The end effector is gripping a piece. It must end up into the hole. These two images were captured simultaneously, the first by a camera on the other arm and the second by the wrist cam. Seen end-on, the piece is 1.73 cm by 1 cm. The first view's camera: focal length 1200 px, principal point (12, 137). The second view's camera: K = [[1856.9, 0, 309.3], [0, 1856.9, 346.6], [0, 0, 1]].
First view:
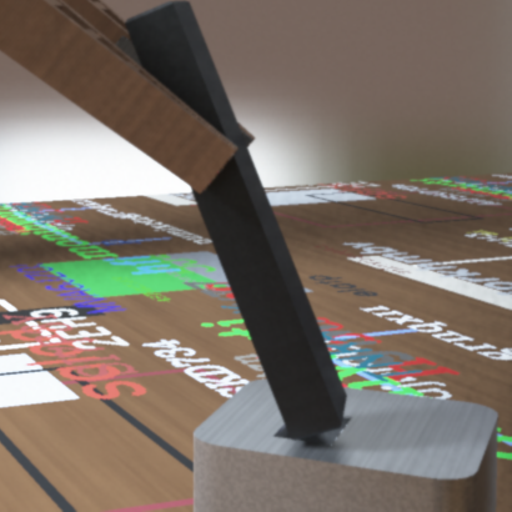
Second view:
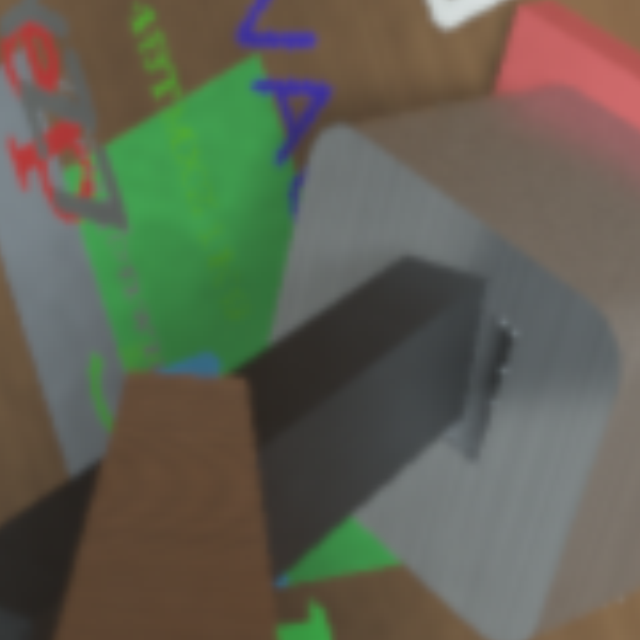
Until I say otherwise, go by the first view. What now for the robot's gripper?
Swing the piece's tail end 22° right, pivoting on its tip. Twist it 9° clockwise, as seen from its tail end. Move the piece 1 mm left and 5 mm away from the camera. Then push it straight in.
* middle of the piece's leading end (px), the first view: (320, 420)
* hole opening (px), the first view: (313, 426)
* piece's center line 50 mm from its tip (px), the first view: (225, 180)
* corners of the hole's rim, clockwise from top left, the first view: (298, 409), (350, 416), (330, 444), (275, 436)
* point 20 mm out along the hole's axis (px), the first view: (314, 327)
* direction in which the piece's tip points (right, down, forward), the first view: [0.37, 0.93, -0.01]
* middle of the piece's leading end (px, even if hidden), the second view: (437, 334)
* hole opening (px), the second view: (462, 375)
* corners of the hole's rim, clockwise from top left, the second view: (449, 286), (513, 335), (474, 462), (414, 412)
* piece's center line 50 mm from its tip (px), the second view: (211, 509)
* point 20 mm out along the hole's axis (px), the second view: (331, 418)
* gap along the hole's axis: 3 mm
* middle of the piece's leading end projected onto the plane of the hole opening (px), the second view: (457, 328)
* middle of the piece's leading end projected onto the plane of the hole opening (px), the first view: (320, 435)

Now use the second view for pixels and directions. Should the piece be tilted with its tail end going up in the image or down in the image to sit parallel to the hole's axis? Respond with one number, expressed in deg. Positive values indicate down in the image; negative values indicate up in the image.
-11

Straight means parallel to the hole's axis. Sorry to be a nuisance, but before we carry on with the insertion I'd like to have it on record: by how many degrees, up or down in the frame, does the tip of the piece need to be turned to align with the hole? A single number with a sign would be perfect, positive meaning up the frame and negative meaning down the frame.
-11°
